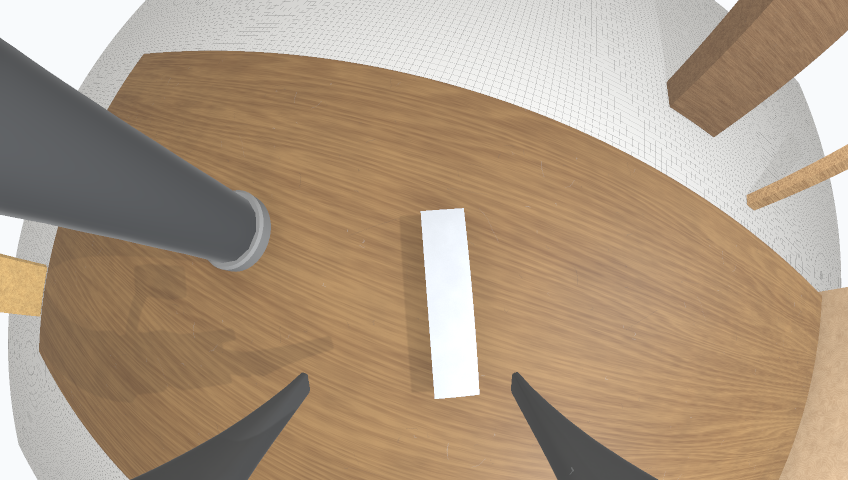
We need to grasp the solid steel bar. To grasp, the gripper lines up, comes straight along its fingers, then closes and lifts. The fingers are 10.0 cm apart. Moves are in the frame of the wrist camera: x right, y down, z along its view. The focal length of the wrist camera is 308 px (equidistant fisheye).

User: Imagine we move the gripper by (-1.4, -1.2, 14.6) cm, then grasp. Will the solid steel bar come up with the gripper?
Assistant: No.

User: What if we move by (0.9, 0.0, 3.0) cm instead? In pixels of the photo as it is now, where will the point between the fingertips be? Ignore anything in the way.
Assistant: (426, 363)

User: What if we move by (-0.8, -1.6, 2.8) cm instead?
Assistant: (394, 337)

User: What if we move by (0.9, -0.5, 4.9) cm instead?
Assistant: (425, 344)

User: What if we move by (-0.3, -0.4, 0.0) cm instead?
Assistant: (402, 380)
